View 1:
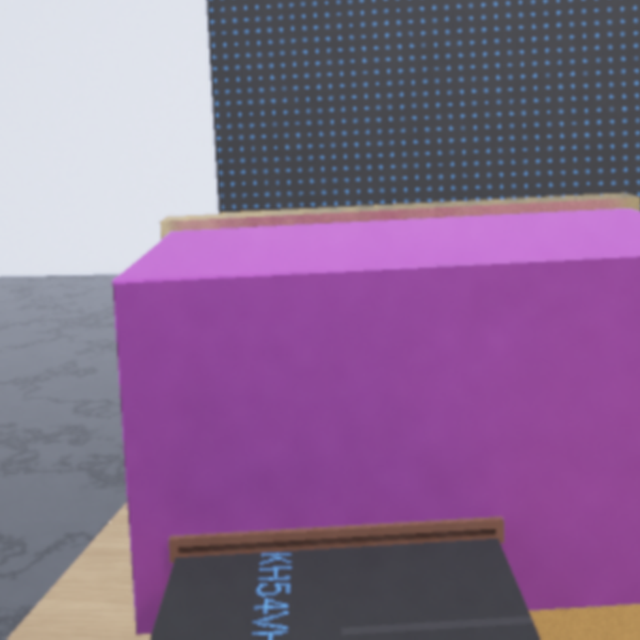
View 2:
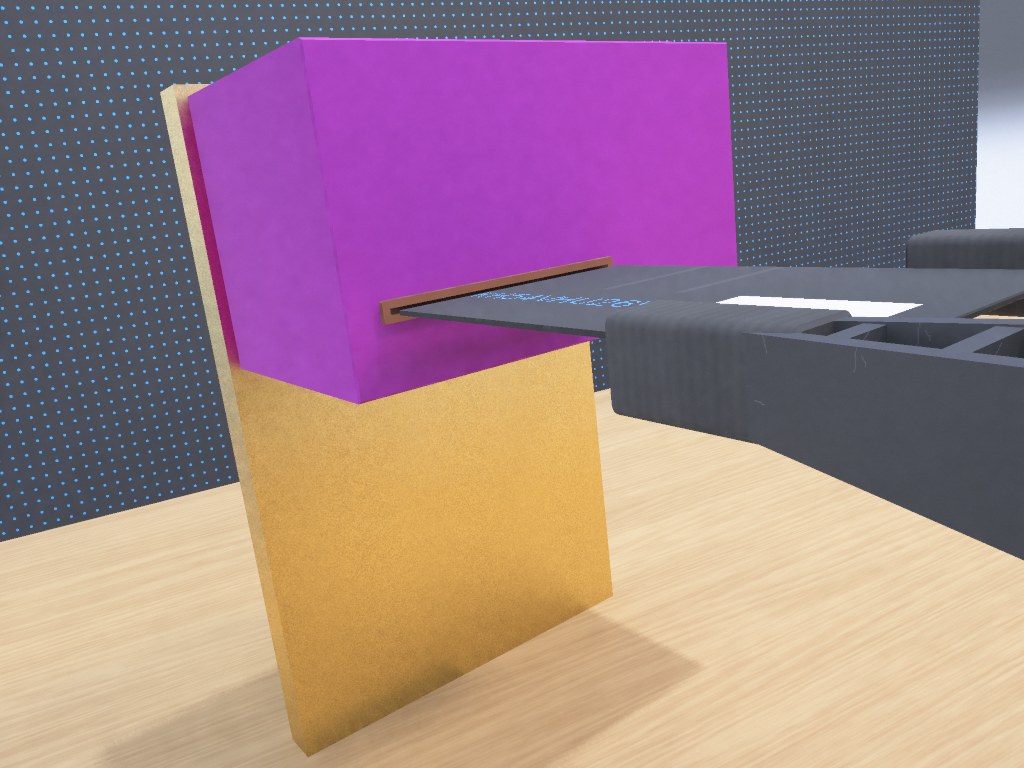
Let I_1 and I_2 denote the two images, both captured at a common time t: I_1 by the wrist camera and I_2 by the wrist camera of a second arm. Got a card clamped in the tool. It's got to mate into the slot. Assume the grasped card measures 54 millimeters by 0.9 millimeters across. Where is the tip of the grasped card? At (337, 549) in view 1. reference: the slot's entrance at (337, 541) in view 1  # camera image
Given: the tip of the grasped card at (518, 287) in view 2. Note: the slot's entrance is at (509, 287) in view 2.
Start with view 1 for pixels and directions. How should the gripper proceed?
It's lined up and straight, so push it straight in.
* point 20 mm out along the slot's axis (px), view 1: (340, 605)
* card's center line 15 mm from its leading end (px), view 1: (340, 598)
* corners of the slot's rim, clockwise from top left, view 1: (184, 546), (489, 528), (489, 535), (184, 553)
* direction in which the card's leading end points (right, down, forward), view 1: [-0.03, -0.08, 1.00]
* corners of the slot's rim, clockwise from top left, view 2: (395, 307), (604, 264), (604, 270), (396, 314)
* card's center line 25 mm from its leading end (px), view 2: (608, 292)
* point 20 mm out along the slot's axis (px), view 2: (577, 290)
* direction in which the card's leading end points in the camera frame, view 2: [-0.61, -0.12, 0.79]
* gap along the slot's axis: 0.0030 m
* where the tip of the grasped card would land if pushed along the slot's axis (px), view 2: (509, 287)
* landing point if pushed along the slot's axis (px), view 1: (337, 541)
